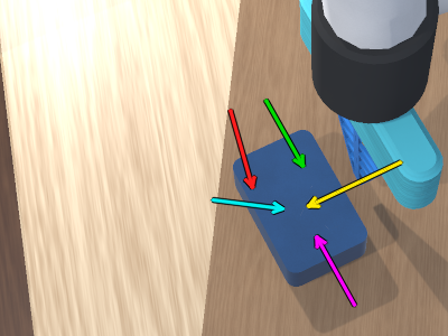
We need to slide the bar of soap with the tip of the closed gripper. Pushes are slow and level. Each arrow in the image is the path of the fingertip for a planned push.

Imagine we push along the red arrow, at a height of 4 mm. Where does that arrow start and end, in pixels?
From [230, 110] to [252, 187]

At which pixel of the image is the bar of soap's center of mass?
[299, 207]

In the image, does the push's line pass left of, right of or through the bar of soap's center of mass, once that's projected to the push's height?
Left of it

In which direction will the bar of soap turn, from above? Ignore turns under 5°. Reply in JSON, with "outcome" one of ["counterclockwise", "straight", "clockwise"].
{"outcome": "counterclockwise"}
